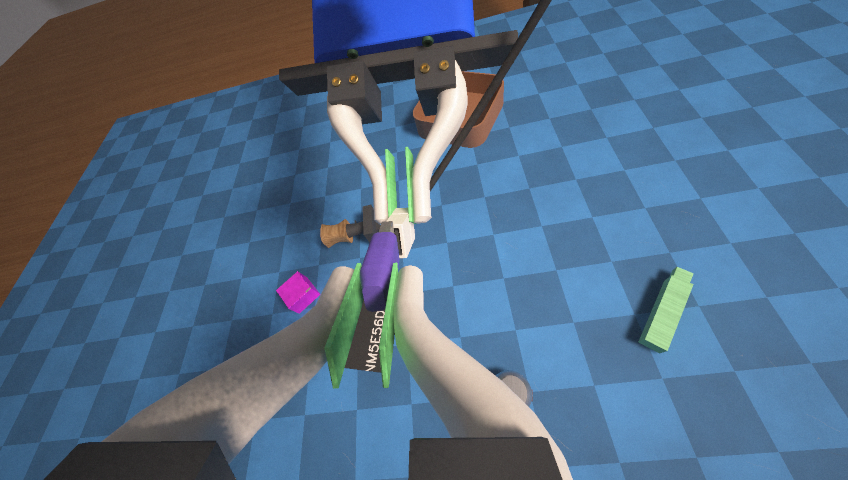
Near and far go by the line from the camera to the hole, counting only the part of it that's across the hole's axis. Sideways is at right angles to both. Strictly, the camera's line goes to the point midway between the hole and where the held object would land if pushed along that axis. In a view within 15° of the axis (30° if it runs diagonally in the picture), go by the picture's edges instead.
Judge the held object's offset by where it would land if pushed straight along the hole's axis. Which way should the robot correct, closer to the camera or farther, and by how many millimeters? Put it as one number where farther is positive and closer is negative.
+2.0 mm

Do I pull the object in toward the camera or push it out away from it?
Push it out away from the camera, 2.0 mm.

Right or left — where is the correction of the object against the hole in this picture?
Right

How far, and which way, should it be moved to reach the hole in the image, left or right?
3.6 mm right

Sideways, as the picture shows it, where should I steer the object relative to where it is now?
Further right

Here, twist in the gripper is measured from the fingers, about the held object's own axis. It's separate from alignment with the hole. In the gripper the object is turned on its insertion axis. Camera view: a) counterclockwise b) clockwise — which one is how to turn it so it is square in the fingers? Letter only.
b

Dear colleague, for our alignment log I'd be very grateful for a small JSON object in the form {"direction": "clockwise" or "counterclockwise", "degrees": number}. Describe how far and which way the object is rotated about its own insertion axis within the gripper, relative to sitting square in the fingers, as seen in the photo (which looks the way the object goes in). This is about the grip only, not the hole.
{"direction": "counterclockwise", "degrees": 4}

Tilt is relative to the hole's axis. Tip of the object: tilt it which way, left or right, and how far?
8° to the right

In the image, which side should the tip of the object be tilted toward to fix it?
Right
